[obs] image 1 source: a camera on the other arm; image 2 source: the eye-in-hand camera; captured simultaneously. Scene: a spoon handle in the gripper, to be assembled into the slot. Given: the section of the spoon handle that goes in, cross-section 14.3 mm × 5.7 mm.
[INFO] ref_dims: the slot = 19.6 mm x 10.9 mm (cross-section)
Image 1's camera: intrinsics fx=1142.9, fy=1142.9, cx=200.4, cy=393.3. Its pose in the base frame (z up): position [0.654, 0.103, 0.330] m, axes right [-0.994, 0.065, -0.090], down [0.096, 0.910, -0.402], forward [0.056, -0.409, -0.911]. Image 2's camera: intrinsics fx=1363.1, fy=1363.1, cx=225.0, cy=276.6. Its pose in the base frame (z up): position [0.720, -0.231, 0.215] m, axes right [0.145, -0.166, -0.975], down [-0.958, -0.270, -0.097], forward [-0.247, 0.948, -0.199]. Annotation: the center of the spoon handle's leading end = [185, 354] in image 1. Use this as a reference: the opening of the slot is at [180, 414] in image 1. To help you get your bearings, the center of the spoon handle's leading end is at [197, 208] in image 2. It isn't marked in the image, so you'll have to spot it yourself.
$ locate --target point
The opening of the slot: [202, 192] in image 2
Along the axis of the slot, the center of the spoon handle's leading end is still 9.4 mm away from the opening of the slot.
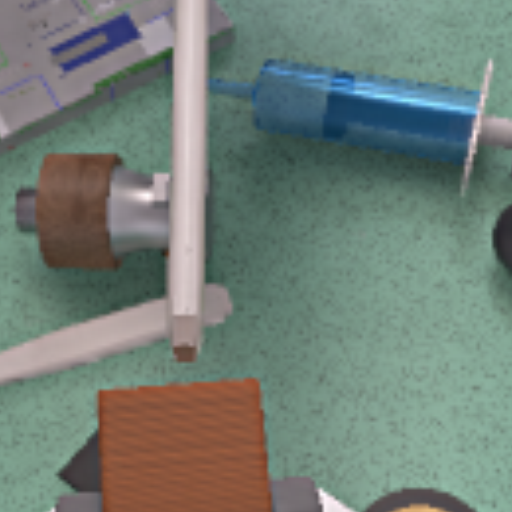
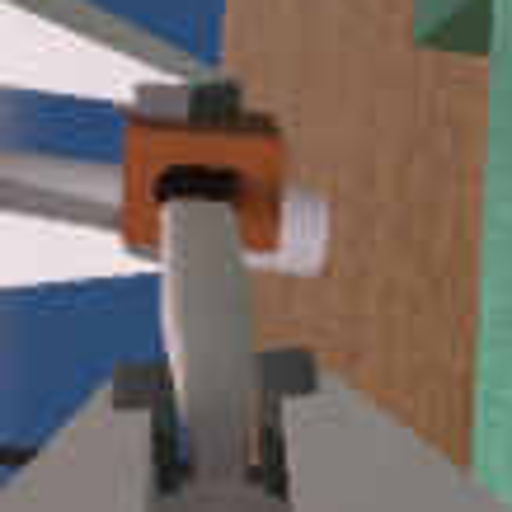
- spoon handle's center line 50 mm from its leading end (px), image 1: [190, 77]
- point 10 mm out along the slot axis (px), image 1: [175, 353]
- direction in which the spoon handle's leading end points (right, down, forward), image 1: [-0.01, 0.95, -0.30]
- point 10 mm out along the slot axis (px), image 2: [203, 202]
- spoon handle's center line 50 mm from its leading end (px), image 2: [206, 301]
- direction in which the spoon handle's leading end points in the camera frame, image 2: [-0.04, -0.34, 0.94]
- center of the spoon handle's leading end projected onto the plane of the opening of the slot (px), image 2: [197, 199]
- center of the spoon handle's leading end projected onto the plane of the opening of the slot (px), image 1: [189, 411]
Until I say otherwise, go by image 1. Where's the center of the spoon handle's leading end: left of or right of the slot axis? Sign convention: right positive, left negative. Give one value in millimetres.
1.5
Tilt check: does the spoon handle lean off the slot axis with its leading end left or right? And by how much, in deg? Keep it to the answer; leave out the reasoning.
left, 5 deg
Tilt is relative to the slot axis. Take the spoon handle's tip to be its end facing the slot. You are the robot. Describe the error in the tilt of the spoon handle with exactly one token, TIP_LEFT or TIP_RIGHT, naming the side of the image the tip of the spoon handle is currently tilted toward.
TIP_LEFT
